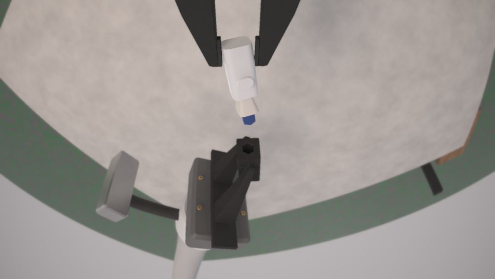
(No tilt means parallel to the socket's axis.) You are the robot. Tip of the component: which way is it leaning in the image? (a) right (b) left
a
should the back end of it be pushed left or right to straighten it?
right
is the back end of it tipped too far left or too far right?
left
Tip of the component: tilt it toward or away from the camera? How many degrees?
Away, 8°
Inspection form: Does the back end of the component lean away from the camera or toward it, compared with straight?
The back end leans 8° away from the camera.
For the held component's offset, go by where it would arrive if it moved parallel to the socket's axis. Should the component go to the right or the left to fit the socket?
It should go to the left.
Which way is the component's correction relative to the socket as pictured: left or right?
Left
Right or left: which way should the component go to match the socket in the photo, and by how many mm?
Left, 1.4 mm
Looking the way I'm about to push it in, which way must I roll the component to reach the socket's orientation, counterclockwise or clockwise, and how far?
Clockwise, 14°.
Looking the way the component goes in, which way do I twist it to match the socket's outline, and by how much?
Clockwise, 14°
